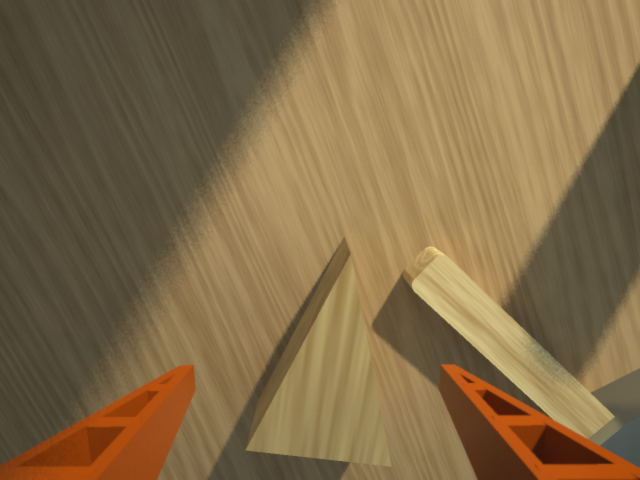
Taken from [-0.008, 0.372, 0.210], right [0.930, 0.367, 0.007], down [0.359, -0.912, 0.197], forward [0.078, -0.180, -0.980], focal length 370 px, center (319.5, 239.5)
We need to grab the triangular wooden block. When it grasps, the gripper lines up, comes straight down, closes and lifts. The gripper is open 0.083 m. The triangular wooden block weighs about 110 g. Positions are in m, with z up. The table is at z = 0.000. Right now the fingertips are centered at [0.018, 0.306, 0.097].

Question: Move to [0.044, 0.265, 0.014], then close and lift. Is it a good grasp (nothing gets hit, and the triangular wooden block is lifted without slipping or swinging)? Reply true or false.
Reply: true

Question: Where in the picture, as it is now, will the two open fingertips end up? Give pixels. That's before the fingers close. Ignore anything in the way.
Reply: [261, 373] and [403, 372]

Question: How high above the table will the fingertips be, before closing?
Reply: 0.014 m
